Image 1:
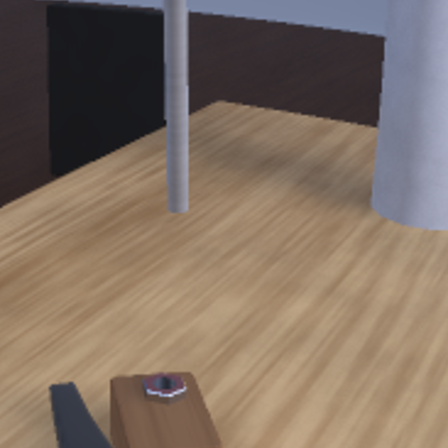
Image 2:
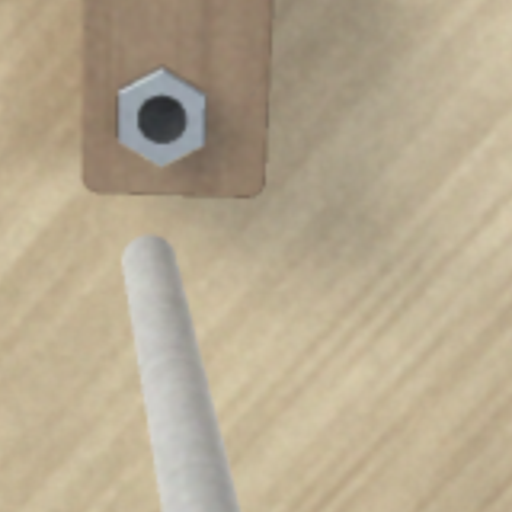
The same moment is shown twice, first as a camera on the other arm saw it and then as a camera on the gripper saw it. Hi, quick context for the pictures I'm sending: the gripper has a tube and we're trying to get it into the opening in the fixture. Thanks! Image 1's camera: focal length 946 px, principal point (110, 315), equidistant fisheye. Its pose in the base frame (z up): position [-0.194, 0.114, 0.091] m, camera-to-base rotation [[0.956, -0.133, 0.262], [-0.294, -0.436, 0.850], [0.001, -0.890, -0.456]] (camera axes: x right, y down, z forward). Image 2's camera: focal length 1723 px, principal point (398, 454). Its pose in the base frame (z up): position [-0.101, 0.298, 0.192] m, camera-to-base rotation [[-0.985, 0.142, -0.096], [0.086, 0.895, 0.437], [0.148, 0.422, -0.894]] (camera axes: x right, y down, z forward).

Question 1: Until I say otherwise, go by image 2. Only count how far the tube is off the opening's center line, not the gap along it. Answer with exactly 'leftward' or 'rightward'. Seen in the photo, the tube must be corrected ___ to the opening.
rightward
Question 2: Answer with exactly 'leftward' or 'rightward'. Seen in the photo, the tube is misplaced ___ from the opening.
leftward
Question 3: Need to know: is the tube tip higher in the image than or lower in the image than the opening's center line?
Lower
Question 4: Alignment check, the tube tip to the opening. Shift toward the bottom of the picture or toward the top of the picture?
Up
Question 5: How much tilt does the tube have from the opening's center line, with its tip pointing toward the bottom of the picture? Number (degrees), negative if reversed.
+1
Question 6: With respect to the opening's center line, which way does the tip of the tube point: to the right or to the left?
Left
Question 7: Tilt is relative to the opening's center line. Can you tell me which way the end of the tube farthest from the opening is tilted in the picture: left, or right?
Right
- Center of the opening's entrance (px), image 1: (164, 383)
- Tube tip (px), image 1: (178, 209)
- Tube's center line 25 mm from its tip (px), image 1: (177, 131)
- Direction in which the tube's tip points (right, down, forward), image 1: [0.04, 0.88, 0.48]
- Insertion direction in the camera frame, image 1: [0.00, 0.89, 0.46]
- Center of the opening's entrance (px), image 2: (162, 119)
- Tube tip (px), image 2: (149, 261)
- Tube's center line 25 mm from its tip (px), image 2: (163, 330)
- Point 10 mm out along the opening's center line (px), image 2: (164, 136)
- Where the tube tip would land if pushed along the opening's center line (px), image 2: (141, 135)
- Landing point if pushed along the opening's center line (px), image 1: (172, 378)
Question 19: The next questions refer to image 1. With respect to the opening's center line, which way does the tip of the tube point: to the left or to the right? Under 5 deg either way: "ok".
ok
